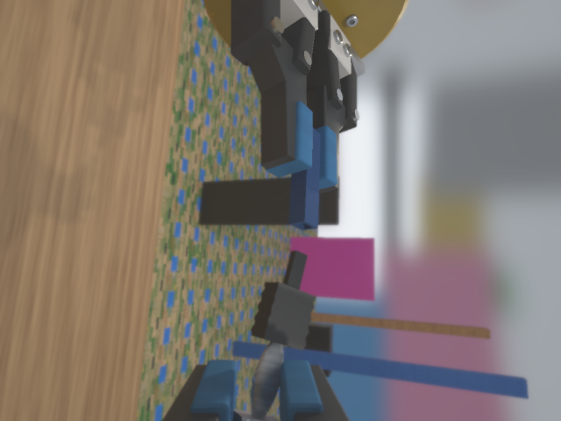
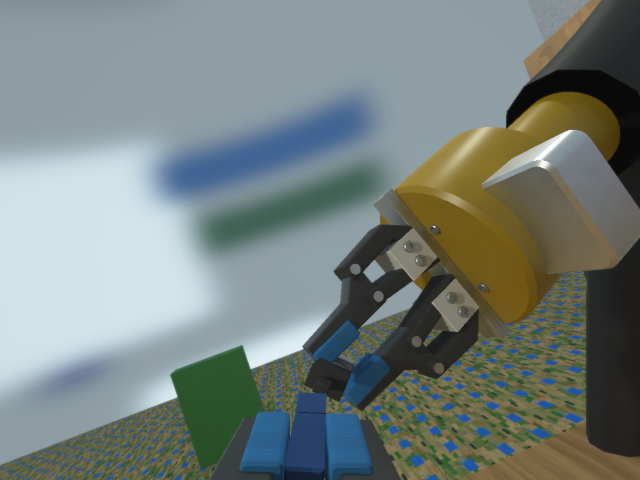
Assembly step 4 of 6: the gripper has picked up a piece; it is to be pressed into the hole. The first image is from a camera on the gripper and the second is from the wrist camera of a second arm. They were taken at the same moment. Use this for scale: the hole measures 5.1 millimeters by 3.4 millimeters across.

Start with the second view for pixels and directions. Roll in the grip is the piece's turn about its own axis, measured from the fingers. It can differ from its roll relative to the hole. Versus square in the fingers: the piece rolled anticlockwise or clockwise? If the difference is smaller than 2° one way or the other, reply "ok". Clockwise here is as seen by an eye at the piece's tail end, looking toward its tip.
clockwise
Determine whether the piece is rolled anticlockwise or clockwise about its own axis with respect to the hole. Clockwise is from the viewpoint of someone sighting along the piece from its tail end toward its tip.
anticlockwise
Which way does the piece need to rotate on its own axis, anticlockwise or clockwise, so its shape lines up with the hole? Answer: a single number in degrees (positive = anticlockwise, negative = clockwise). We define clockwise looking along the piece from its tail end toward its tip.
-20
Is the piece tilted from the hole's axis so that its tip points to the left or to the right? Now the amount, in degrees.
10° left
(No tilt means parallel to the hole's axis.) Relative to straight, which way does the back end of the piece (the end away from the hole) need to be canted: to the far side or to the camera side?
Camera side
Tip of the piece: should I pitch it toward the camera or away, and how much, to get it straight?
Away, 7°
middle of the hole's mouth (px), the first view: (303, 226)
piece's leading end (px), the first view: (299, 253)
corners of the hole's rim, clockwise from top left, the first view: (294, 224), (303, 223), (312, 227), (303, 229)
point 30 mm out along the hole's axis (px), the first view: (299, 327)
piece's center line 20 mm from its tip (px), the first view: (282, 321)
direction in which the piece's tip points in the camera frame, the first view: [0.26, -0.90, 0.35]
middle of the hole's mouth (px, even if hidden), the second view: (312, 403)
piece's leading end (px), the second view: (319, 390)
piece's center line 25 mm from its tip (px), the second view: (331, 373)
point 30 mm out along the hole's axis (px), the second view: (316, 368)
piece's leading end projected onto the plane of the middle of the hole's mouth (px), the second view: (319, 403)
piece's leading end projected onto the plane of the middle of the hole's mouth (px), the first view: (300, 224)
